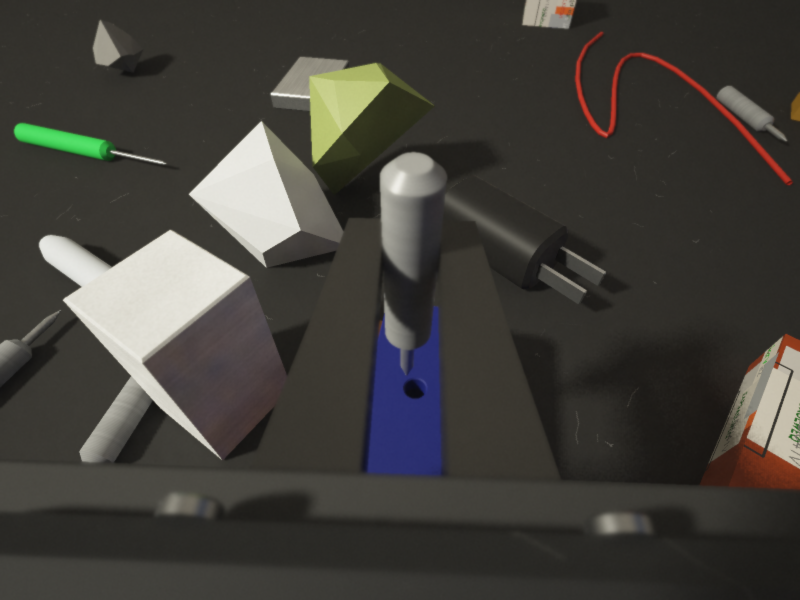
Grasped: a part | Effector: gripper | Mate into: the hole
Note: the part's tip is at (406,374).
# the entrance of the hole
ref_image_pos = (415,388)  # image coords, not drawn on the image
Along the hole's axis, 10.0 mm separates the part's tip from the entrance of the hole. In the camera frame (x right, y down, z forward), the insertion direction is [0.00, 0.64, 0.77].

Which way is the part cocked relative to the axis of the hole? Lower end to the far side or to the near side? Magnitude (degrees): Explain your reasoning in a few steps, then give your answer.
If it were straight, the part would be seen about 30° from end-on
It's seen about 30° from end-on
Its top leans 30 - 30 = 0°
So: 0°
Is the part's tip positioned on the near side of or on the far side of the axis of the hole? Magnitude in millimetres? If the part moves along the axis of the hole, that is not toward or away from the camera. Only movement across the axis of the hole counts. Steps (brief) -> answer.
Lower end at (406,374), hole at (415,388)
Gap along the axis ≈ 10.0 mm
Pushed straight in, it lands at (406,395)
Its miss has a component of 7.7 px to the near side
Scale that way ≈ 3.6 px/mm
Offset = 7.7 / 3.6 = 2.1 mm
So: near side, 2.1 mm
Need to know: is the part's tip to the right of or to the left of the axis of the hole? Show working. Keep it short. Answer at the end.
Lower end at (406,374), hole at (415,388)
Gap along the axis ≈ 10.0 mm
Pushed straight in, it lands at (406,395)
Its miss has a component of 8.9 px left
Scale that way ≈ 4.01 px/mm
Offset = 8.9 / 4.01 = 2.2 mm
So: left
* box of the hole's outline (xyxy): [404, 378, 426, 398]
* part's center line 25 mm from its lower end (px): (409,306)
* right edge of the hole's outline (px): (426,388)
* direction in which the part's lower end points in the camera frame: [-0.01, 0.64, 0.77]
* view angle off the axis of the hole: 29°
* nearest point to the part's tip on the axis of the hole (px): (416,367)
